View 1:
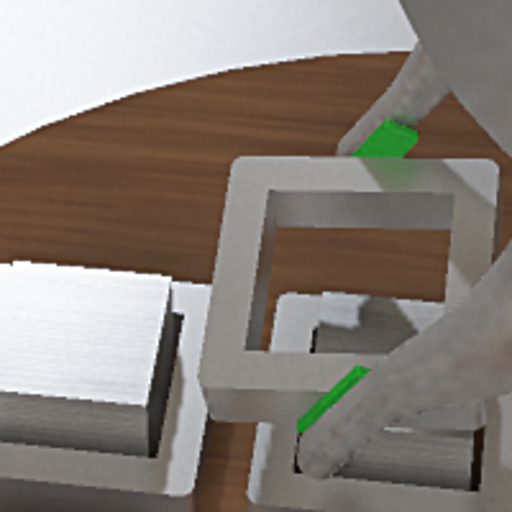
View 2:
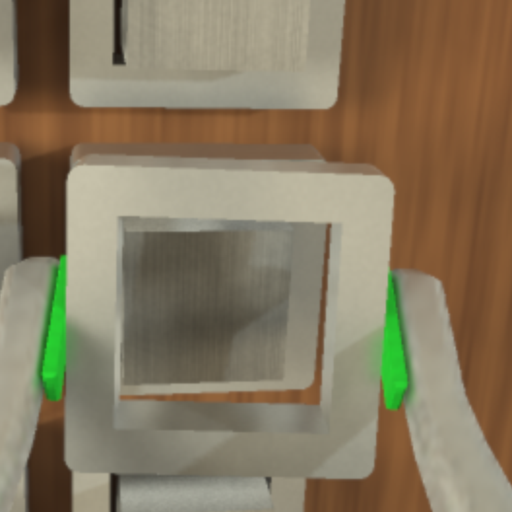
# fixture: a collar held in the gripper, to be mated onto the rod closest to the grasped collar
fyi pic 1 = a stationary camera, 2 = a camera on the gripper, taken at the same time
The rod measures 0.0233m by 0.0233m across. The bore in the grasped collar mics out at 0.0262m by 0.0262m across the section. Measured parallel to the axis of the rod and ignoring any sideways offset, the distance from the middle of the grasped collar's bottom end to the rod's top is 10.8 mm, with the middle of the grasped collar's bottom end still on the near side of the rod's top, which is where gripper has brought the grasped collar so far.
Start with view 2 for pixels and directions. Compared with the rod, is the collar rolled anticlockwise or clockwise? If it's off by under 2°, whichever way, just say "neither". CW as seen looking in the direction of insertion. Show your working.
Across its leading end, its midline runs from (75, 300) to (371, 309)
Matched to the rod, that would run from (75, 301) to (371, 308)
So it's rolled about 0°
=> neither
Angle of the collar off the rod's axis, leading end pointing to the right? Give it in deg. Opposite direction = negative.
+4
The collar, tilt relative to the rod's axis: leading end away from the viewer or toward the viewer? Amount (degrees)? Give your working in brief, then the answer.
If it were straight, the collar would be seen about 26° from end-on
It's seen about 17° from end-on
Its rear end leans 26 - 17 = 9° toward the viewer, so its leading end points away from the viewer
=> Away, 9°
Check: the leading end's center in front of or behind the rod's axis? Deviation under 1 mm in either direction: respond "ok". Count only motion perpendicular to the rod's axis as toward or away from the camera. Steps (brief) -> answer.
View 2: leading end at (224, 305), rod at (207, 309)
View 1: leading end at (359, 306), rod at (396, 363)
Let g be the gap along the axis, d the offset away from view 2's camera, and s the offset to the right in view 2
s ≈ 2.3 mm
In view 2 it looks 0.2 mm out along the axis: 0.44 g + 0.9 d - 0.02 s = 0.2
In view 1 it looks 7.4 mm out along the axis: 0.62 g + 0.2 d + 0.76 s = 7.4
Solving: g = 10.7 mm, d = -5.0 mm
=> In front
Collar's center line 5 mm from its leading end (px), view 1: (354, 286)
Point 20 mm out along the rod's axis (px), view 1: (401, 270)
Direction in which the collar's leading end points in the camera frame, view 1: [0.15, 0.67, 0.73]
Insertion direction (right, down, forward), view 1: [0.00, 0.75, 0.66]
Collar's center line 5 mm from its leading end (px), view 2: (225, 317)
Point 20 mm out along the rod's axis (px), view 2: (227, 379)
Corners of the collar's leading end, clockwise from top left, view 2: (77, 153), (381, 164), (361, 447), (74, 440)
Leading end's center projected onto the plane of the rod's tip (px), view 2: (213, 272)
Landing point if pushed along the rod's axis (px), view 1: (357, 356)
